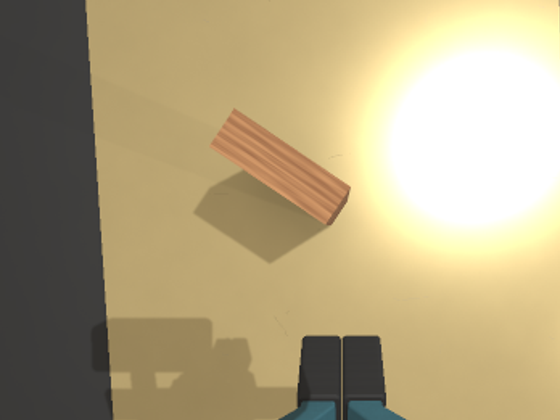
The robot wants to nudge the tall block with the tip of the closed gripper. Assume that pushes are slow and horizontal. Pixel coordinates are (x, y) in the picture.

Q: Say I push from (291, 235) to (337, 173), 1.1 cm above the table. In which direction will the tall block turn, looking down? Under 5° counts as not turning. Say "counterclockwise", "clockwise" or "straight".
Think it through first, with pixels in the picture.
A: In the picture, it goes mostly up.
The center of mass is at (294, 180). Projected to the push's height, it's at (301, 188).
The push's line passes right of the center of mass.
Pushing up, right of the center of mass, turns it counterclockwise.
Answer: counterclockwise
